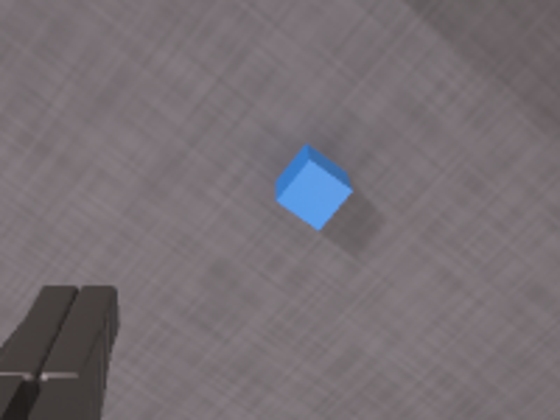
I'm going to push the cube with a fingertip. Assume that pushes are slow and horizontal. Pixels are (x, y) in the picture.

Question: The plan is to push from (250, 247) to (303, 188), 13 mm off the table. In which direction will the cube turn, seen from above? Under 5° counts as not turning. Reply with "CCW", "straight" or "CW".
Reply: CW
